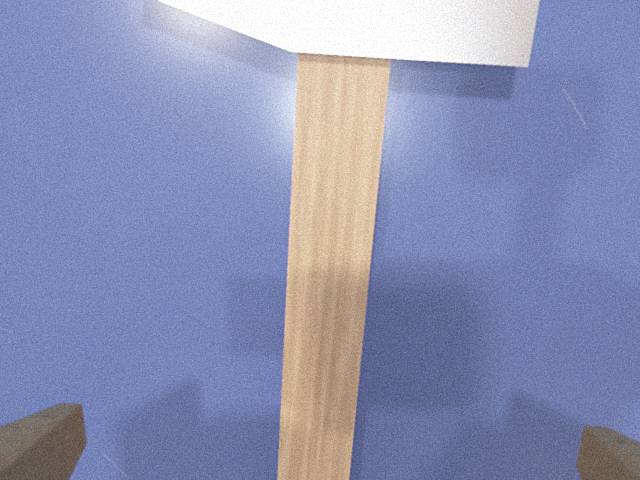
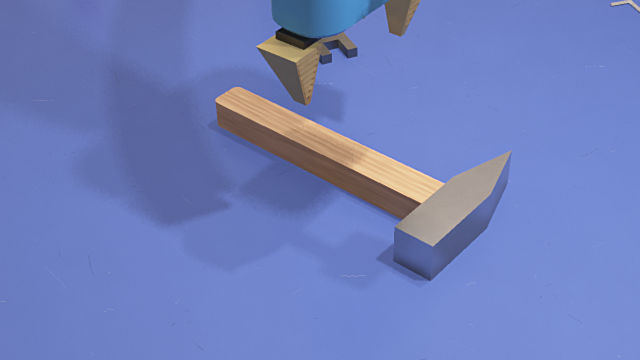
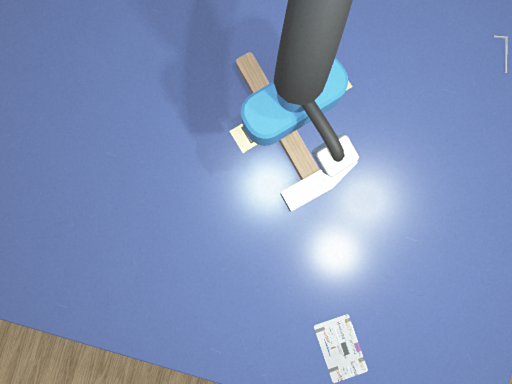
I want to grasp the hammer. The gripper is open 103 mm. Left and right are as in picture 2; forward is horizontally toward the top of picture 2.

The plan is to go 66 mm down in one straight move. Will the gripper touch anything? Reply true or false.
false
